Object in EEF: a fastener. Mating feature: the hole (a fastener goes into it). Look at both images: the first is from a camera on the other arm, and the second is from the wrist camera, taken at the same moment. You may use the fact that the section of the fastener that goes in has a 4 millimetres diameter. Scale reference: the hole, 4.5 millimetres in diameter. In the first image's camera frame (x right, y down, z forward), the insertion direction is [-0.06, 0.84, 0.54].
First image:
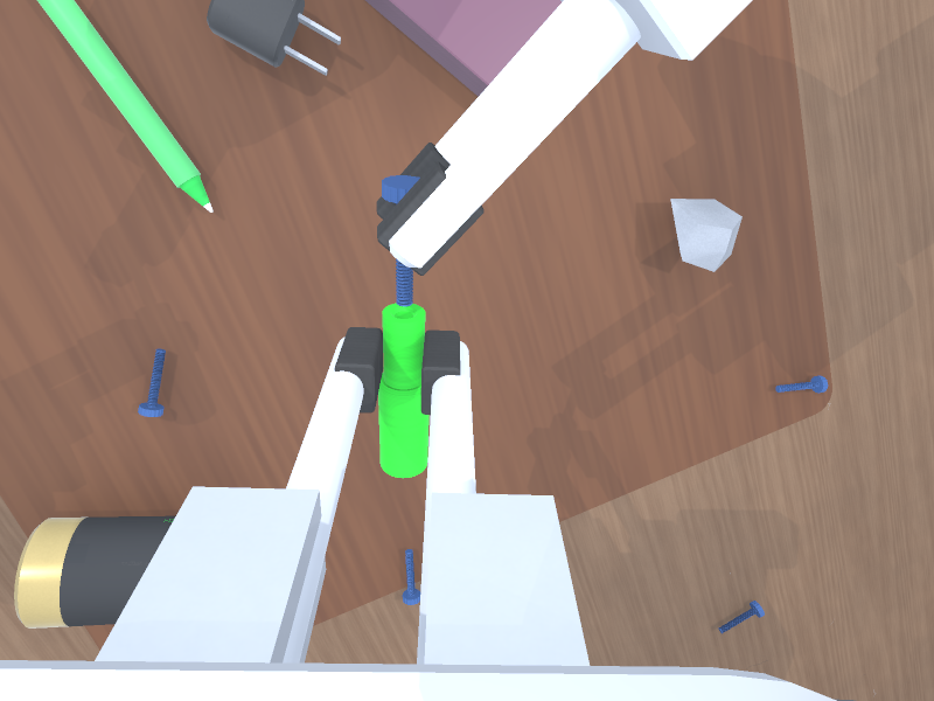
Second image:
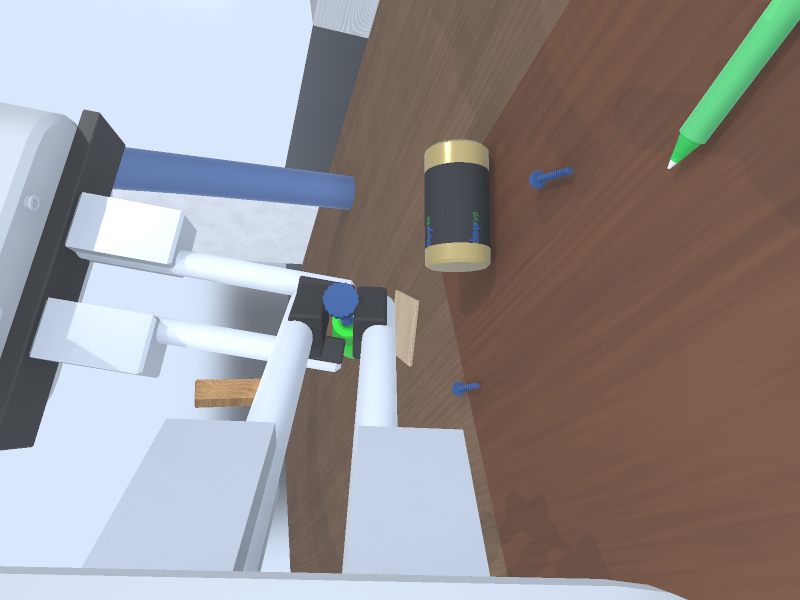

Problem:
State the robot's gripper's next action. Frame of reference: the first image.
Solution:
It's lined up and straight, so guide it straight in.

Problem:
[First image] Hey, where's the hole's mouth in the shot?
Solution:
(403, 312)

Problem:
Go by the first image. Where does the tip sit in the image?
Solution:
(404, 303)

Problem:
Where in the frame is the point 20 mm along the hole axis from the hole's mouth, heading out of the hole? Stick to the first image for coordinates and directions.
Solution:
(403, 231)

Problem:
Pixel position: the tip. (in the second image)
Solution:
(347, 320)

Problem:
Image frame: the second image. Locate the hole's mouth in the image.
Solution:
(348, 321)

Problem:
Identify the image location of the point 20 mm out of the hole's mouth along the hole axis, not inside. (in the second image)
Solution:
(344, 307)

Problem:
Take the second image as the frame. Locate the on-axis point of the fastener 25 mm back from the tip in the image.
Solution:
(341, 302)

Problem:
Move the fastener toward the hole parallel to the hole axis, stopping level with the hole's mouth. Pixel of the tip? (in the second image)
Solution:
(347, 321)

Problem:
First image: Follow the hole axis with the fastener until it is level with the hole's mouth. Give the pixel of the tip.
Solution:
(404, 312)

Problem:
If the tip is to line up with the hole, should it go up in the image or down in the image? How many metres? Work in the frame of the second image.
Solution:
up, 0.0002 m
